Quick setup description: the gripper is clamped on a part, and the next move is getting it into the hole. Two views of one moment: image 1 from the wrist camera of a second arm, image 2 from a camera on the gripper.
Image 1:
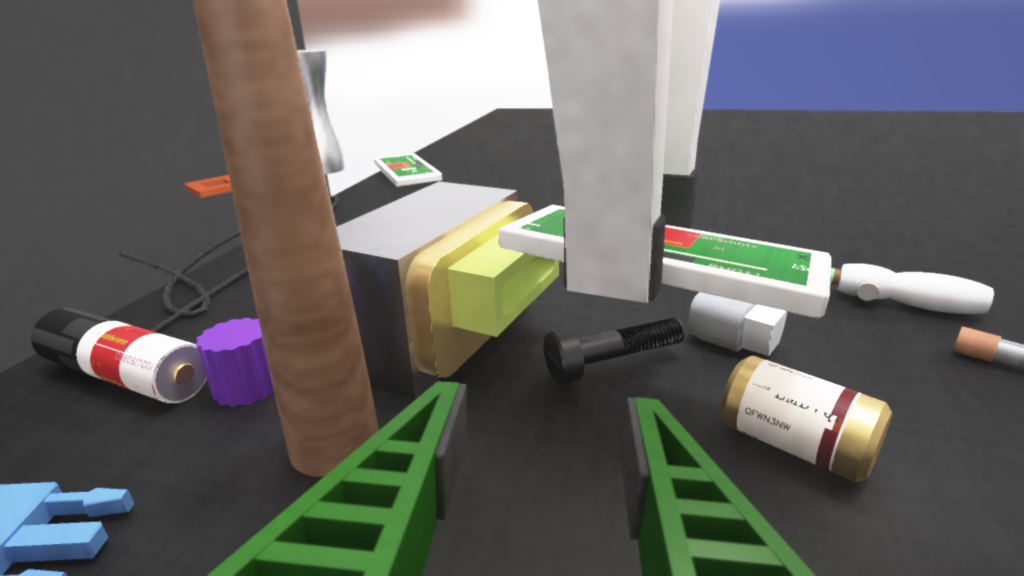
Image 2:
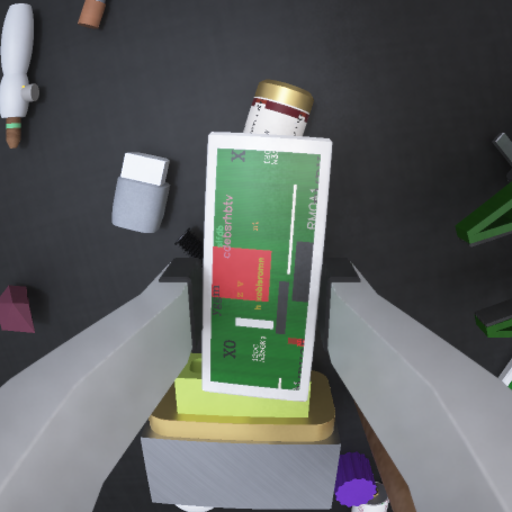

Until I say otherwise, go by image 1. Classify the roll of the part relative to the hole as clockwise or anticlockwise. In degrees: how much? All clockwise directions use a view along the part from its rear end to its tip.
5 degrees clockwise
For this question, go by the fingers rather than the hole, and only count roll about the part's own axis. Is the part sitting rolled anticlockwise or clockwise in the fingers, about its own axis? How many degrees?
5 degrees clockwise
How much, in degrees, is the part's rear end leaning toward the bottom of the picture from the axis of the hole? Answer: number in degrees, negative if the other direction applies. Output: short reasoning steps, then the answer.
Tip at [525, 224]
50 mm back along its center line: [678, 254]
If it were straight, that would be at [681, 246]
The difference has a component of 8.4 px toward the bottom of the picture
At about 3.48 px/mm, that's 8.4 / 3.48 = 2.4 mm
Its rear end leans asin(2.4 / 50) = 3° that way, so its tip points toward the top of the picture
Answer: 3
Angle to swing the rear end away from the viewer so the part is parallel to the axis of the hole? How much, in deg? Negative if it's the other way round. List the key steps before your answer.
Tip at [525, 224]
50 mm back along its center line: [678, 254]
If it were straight, that would be at [681, 246]
The difference has a component of 0.6 px toward the viewer
At about 0.57 px/mm, that's 0.6 / 0.57 = 1.1 mm
Its rear end leans asin(1.1 / 50) = 1° that way, so its tip points away from the viewer
Answer: 1
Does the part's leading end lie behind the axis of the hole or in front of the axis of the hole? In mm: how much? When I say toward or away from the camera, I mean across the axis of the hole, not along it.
13.3 mm in front
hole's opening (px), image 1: [530, 276]
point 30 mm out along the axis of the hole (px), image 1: [613, 291]
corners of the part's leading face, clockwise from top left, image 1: [498, 230], [549, 207], [548, 219], [497, 244]
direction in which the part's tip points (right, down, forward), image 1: [-0.87, -0.22, 0.43]
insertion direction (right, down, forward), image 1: [-0.89, -0.18, 0.42]
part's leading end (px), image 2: [254, 393]
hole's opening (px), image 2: [243, 367]
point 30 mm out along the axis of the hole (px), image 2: [243, 296]
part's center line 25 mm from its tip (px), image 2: [258, 329]
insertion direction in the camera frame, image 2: [-0.02, 0.95, 0.32]
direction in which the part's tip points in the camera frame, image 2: [-0.06, 0.96, 0.28]
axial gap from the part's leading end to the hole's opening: 0.9 mm
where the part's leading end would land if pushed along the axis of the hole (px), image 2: [254, 395]
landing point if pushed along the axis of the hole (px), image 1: [523, 224]
